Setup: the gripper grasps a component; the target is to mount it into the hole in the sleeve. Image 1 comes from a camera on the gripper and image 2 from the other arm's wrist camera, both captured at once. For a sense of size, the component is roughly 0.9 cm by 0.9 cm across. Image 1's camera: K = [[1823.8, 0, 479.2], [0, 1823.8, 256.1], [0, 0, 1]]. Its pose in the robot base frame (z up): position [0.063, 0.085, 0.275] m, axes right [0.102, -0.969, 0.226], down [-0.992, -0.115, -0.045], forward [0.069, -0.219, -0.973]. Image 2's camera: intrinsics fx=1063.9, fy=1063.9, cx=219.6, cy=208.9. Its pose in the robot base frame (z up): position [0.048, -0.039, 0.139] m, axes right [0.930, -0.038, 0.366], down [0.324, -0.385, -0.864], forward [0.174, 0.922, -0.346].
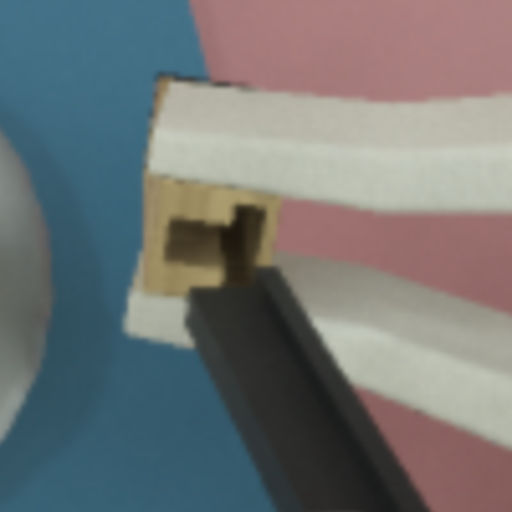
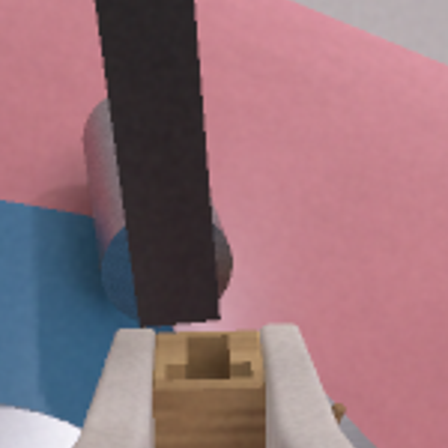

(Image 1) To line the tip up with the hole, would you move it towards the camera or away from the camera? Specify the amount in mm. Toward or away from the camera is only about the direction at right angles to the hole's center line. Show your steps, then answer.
Image 1: tip at (228, 304), hole at (213, 245)
Image 2: tip at (178, 300), hole at (207, 356)
Let g be the gap along the axis, d the offset away from image 1's camera, and s the offset to the right in image 1
s ≈ 0.9 mm
In image 1 it looks 6.2 mm out along the axis: 0.33 g + 0.94 d - 0.01 s = 6.2
In image 2 it looks 6.4 mm out along the axis: 0.86 g - 0.13 d - 0.49 s = 6.4
Solving: g = 8.5 mm, d = 3.6 mm
=> towards, 3.6 mm

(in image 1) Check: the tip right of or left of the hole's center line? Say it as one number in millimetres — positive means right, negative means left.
0.9

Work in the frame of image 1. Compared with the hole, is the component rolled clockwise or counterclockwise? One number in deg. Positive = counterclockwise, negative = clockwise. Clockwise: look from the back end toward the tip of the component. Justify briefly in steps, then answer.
Across its tip, its midline runs from (185, 304) to (270, 304)
Matched to the hole, that would run from (186, 302) to (270, 306)
So it's rolled about 3° counterclockwise
=> 3

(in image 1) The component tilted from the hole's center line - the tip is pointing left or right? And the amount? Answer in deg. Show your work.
Tip at (228, 304)
30 mm back along its center line: (307, 448)
If it were straight, that would be at (243, 428)
The difference has a component of 62.5 px right
At about 11.43 px/mm, that's 62.5 / 11.43 = 5.5 mm
Its back end leans asin(5.5 / 30) = 11° that way, so its tip points left
=> left, 11°

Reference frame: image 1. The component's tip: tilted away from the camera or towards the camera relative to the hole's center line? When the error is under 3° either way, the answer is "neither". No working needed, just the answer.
towards

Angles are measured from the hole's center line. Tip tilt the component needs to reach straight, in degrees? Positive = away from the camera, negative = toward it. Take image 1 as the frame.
+6°
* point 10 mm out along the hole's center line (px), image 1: (216, 278)
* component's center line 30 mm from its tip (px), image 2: (152, 64)
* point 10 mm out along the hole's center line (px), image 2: (206, 281)
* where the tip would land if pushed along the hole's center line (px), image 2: (180, 365)
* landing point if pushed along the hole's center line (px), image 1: (225, 275)
